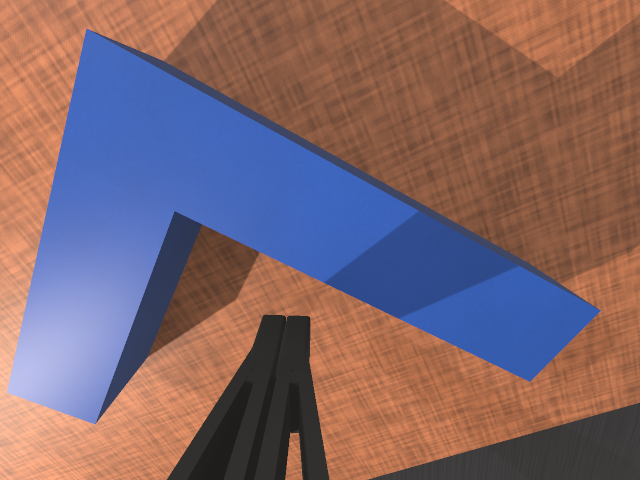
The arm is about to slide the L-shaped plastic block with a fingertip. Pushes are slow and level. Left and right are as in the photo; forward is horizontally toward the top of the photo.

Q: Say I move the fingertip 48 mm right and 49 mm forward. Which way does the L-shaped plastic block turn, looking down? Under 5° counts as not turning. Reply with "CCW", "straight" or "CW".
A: CCW

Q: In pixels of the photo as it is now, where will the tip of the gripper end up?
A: (470, 173)

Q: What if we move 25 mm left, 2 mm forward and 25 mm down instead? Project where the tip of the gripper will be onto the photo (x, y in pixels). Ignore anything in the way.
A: (230, 289)
